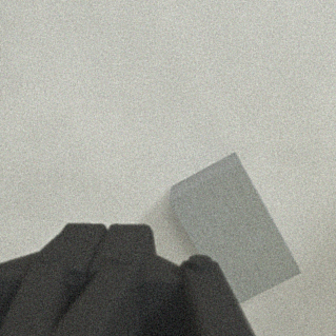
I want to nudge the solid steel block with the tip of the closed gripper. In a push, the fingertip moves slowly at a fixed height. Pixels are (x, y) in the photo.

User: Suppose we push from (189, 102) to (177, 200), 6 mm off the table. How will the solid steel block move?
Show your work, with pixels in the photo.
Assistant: In the photo, it goes mostly down.
The center of mass is at (233, 227). Projected to the push's height, it's at (232, 222).
The push's line passes left of the center of mass.
Pushing down, left of the center of mass, turns it counterclockwise.
Answer: It slides, and turns counterclockwise by about 15° (seen from above).
